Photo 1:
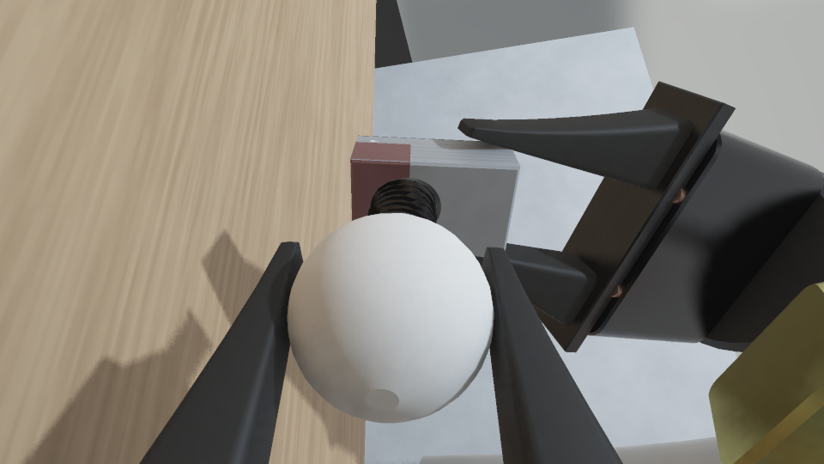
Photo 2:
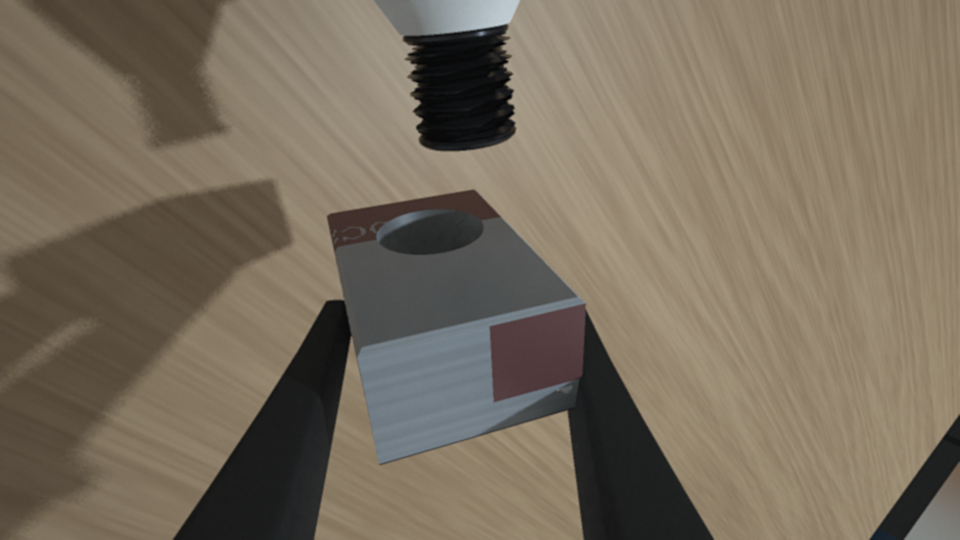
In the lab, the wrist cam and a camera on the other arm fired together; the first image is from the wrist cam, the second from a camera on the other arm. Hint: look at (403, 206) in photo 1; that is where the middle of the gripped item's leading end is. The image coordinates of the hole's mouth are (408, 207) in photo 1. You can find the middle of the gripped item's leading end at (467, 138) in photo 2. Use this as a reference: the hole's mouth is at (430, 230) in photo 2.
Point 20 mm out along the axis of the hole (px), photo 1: (407, 254)
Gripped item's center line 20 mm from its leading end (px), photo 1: (396, 265)
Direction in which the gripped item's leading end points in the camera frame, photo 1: [0.04, -0.56, 0.83]
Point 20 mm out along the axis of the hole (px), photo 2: (415, 86)
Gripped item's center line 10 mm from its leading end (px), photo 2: (458, 61)
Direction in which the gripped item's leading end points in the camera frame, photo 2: [0.10, 0.88, 0.47]
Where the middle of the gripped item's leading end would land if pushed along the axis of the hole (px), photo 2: (472, 219)
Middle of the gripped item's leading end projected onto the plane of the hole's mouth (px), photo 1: (404, 181)

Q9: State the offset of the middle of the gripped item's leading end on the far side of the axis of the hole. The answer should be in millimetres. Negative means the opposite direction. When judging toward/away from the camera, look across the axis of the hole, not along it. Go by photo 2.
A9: 3

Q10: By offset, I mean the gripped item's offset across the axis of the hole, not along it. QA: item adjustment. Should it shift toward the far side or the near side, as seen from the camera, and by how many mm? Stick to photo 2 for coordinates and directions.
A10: Near side, 3 mm

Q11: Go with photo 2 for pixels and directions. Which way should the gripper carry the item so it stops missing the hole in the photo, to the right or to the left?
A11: It should carry it to the left.

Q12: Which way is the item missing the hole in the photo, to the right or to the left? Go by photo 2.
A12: It's missing it to the right.

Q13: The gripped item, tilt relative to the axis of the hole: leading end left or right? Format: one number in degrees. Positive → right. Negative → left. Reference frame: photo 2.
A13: 2.8

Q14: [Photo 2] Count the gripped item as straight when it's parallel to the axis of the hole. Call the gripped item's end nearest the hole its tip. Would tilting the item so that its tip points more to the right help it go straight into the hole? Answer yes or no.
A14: no
